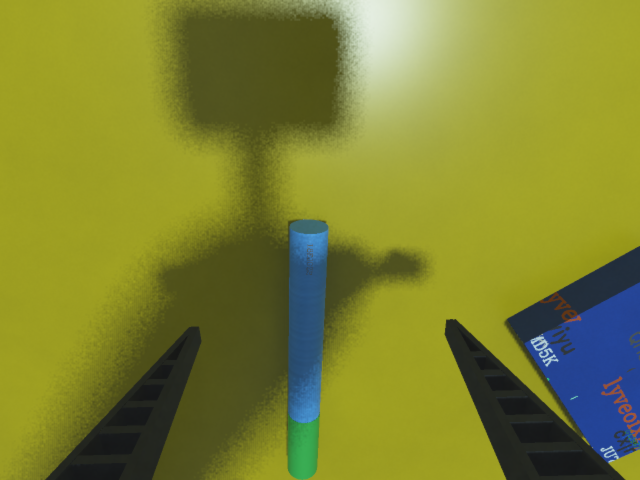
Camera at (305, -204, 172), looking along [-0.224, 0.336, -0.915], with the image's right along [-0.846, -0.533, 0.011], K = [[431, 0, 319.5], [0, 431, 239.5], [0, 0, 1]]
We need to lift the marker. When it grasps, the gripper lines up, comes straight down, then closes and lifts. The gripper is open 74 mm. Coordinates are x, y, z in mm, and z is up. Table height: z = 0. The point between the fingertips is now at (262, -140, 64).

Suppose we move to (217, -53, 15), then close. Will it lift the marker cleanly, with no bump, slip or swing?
No.

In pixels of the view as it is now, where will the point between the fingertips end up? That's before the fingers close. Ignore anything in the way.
(303, 434)
